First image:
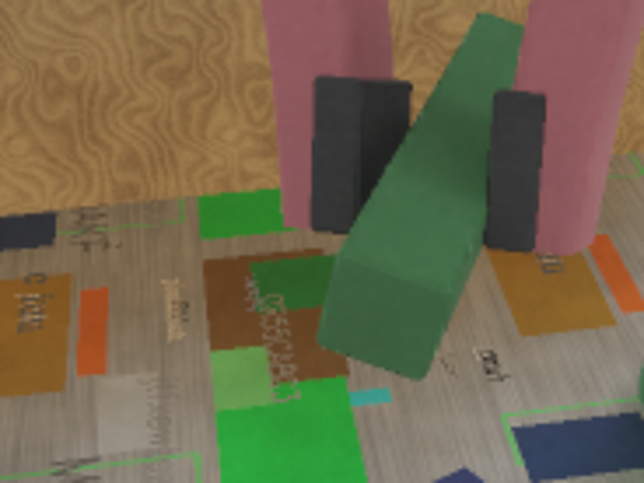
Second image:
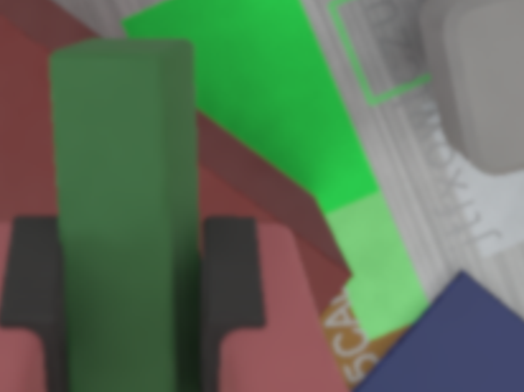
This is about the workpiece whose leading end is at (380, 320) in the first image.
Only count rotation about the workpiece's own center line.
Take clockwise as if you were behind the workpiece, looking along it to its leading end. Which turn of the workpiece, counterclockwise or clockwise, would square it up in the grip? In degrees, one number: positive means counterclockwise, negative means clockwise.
-17
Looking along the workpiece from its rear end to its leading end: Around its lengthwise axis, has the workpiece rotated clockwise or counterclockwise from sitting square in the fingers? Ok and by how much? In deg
Counterclockwise, 17°
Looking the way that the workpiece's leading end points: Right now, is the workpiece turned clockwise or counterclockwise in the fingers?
Counterclockwise
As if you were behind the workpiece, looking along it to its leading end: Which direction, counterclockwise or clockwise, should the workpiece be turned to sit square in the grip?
Clockwise
